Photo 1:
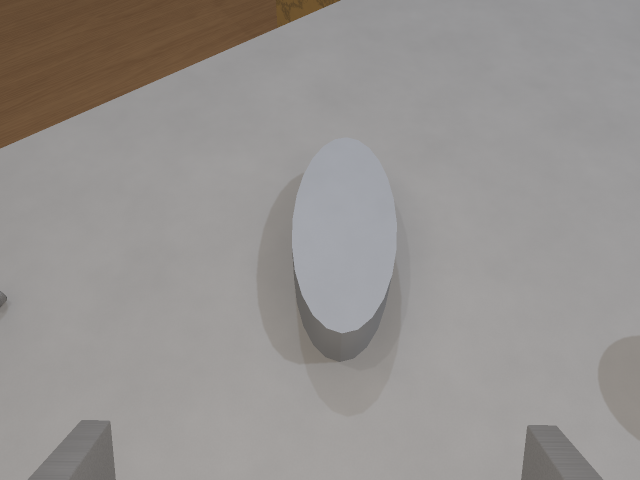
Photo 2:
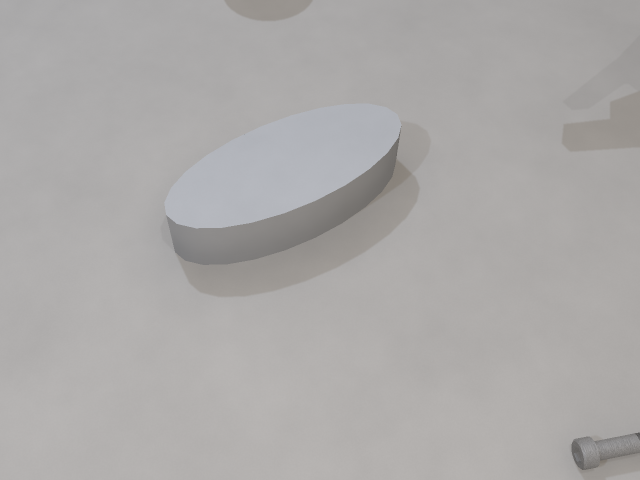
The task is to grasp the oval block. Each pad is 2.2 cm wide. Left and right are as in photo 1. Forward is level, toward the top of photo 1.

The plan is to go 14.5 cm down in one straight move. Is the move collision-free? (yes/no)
no
